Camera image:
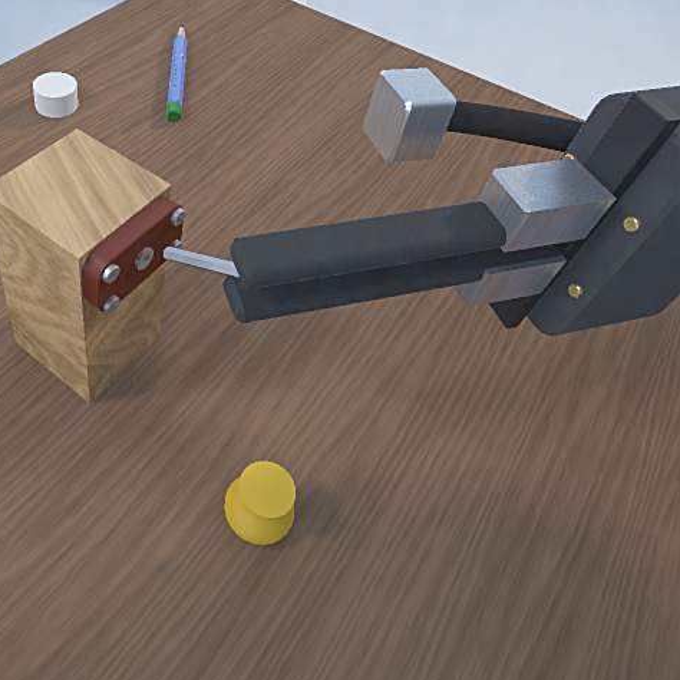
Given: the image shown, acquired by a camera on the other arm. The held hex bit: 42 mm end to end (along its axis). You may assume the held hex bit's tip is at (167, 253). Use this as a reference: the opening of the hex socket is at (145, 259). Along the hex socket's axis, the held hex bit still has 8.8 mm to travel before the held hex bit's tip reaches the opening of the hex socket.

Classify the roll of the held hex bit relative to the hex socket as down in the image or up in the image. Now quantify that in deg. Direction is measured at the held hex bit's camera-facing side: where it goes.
Can't tell exactly from this view: somewhere between 10° up and 37° down. I'd look again from closer, or from another side.

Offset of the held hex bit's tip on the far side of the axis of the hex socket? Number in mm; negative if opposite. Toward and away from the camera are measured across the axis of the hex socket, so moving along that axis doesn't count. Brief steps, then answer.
Tip at (167, 253), hex socket at (145, 259)
Gap along the axis ≈ 8.8 mm
Pushed straight in, it lands at (148, 240)
Its miss has a component of 8.8 px towards the camera
Scale that way ≈ 1.14 px/mm
Offset = 8.8 / 1.14 = 7.7 mm
Final answer: -7.7

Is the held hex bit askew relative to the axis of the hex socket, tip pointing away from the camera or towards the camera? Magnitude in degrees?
away, 21°

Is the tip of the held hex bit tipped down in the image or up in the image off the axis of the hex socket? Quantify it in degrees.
down, 14°
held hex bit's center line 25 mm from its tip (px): (222, 267)
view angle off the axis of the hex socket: 66°
